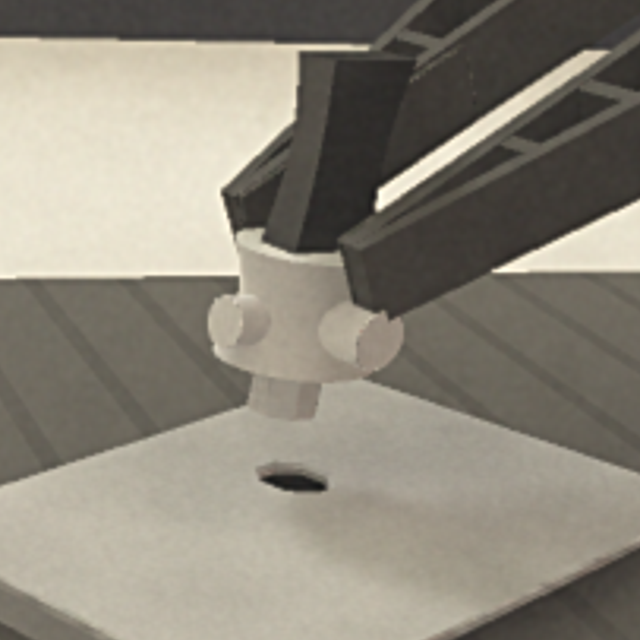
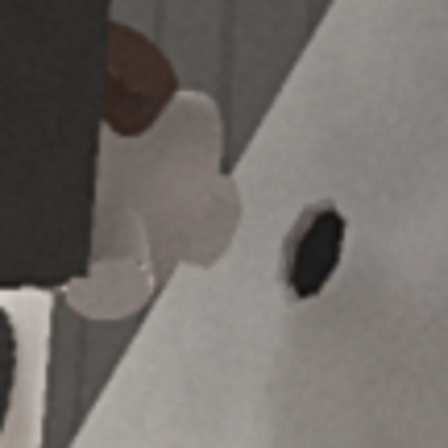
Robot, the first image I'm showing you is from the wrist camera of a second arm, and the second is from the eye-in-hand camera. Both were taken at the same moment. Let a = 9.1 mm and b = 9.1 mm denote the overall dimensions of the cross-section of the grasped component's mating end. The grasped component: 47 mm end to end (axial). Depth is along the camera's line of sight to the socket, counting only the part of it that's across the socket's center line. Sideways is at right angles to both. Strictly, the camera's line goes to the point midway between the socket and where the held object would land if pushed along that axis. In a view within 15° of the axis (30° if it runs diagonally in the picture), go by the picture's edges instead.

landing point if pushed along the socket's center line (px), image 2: (289, 253)
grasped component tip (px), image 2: (214, 226)
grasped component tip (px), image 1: (281, 409)
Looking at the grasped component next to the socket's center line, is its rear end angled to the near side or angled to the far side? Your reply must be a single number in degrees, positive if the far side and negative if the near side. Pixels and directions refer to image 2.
-1
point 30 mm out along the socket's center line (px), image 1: (335, 266)
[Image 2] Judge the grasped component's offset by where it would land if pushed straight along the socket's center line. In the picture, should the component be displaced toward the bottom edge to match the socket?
No
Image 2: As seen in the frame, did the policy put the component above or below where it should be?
Below
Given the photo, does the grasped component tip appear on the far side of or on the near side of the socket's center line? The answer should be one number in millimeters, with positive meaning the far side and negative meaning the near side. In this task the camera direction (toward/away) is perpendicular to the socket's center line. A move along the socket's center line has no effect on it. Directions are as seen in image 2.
3.4
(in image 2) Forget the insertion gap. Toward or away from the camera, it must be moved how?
Toward the camera
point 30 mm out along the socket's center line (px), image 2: (47, 156)
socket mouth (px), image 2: (309, 251)
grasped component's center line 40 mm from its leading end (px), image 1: (346, 109)
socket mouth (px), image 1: (295, 477)
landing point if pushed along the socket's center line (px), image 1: (269, 474)
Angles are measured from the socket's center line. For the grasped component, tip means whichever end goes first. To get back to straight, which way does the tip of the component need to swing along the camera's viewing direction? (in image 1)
Away from the camera
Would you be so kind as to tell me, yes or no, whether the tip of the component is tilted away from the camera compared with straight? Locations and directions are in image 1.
No
